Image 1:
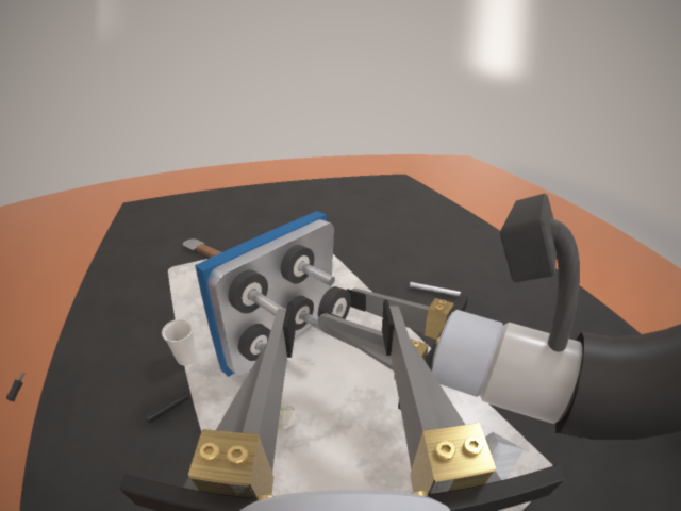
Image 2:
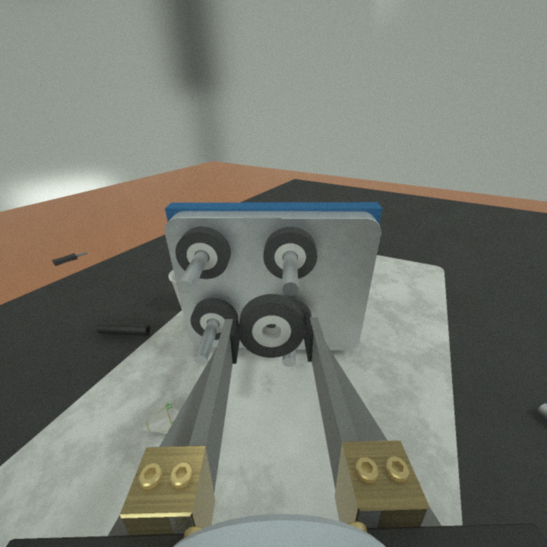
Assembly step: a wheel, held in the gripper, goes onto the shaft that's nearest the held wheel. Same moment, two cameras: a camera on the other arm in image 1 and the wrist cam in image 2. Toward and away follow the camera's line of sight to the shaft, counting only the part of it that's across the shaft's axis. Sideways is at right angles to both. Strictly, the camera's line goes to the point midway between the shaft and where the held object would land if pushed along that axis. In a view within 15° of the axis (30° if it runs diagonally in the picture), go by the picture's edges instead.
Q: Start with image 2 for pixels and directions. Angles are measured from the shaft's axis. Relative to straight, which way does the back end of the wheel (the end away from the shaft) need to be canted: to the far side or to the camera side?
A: Far side
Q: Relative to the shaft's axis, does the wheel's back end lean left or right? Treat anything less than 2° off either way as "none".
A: right
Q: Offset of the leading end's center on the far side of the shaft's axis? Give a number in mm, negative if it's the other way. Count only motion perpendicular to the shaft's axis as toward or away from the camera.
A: 17.6
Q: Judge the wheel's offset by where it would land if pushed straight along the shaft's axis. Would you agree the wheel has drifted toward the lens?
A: No
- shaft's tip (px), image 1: [332, 281]
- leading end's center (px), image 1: [329, 305]
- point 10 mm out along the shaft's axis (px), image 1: [341, 285]
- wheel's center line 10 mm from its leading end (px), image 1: [339, 309]
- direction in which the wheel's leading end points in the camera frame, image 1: [-0.83, -0.22, 0.52]
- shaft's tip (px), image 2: [290, 289]
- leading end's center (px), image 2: [271, 320]
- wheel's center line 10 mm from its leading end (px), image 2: [271, 331]
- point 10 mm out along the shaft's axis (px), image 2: [290, 299]
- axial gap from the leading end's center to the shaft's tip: 7.0 mm
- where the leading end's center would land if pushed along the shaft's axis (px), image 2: [272, 312]
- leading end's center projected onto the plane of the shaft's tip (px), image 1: [323, 302]
